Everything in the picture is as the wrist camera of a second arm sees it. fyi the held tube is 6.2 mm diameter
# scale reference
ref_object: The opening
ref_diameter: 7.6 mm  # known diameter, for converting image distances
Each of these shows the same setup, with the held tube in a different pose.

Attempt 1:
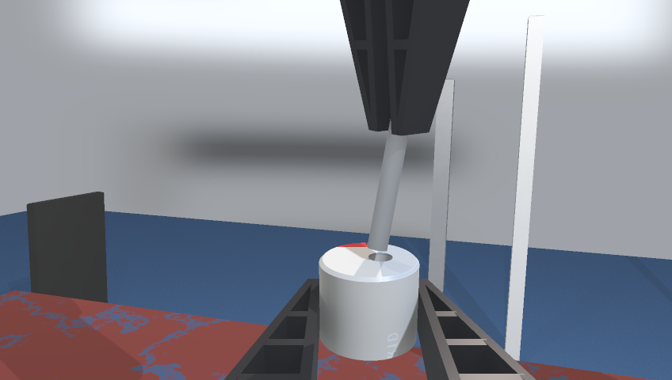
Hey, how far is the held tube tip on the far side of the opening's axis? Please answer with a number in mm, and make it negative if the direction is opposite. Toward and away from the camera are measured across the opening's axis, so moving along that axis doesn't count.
-1.2
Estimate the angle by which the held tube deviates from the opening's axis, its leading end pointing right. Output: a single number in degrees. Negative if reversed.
-9
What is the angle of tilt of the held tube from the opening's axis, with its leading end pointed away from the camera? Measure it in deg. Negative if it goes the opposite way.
-10
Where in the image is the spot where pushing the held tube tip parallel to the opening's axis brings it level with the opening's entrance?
[376, 258]

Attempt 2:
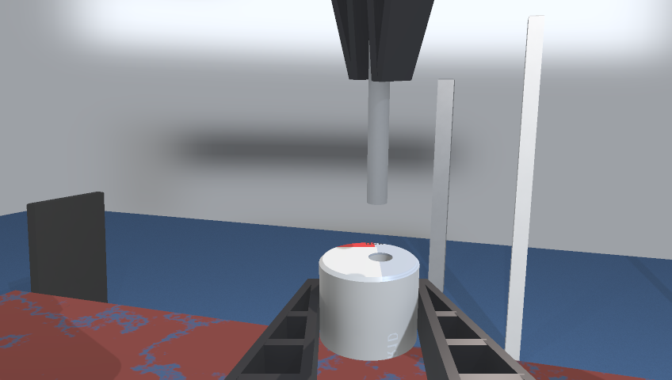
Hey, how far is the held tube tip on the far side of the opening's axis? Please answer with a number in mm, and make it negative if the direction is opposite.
0.6
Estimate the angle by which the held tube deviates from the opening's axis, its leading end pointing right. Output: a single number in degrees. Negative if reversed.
0
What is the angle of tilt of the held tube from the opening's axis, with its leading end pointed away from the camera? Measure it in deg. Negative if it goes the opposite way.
0
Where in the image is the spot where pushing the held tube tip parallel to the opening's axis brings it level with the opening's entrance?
[376, 256]

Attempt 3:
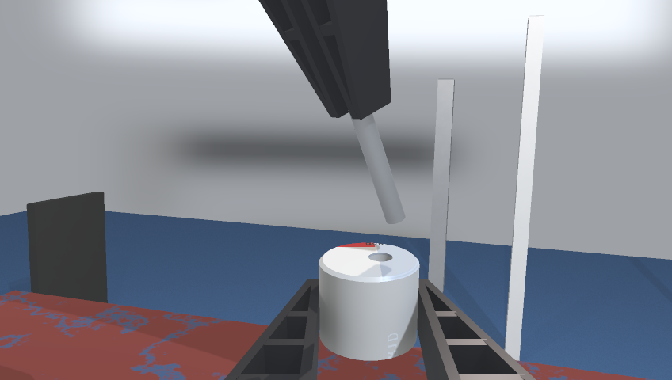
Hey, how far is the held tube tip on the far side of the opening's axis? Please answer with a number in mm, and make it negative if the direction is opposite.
2.7
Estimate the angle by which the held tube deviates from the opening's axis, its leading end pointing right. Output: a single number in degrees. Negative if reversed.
18
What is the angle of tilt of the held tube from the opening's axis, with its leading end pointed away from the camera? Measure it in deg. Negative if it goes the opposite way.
12
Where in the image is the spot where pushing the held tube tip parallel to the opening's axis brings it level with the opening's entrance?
[394, 254]

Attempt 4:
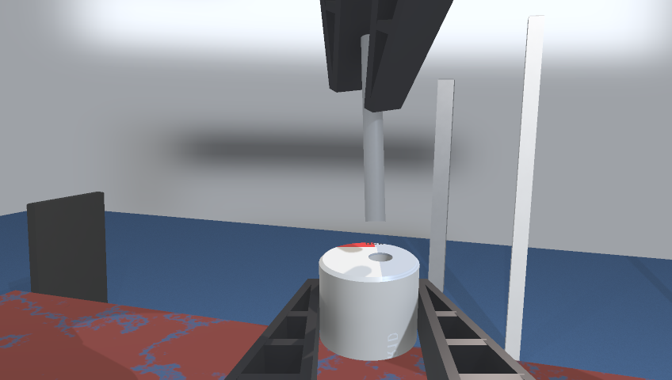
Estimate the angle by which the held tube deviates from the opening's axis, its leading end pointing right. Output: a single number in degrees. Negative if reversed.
2
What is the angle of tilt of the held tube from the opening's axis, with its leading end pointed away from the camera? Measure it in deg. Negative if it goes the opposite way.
-17
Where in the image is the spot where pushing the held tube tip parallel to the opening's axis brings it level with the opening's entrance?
[374, 256]
